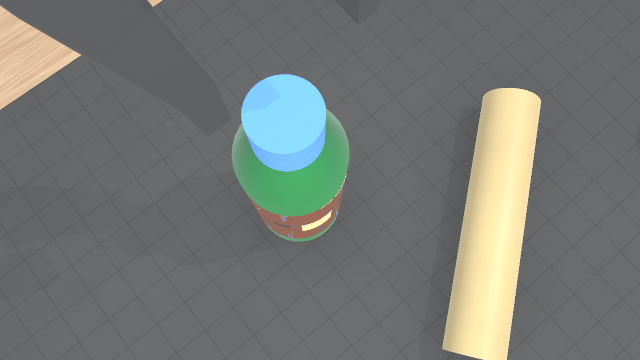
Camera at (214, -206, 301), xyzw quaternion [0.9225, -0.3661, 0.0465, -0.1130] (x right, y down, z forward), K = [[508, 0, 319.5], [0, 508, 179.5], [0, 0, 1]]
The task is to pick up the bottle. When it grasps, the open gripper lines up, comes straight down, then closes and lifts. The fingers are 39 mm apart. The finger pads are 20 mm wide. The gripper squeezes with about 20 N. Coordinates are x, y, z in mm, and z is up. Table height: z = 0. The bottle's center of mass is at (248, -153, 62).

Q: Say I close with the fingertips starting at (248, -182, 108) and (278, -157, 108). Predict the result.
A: It slips out of the fingers as they lift.

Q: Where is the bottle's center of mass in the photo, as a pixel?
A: (294, 176)
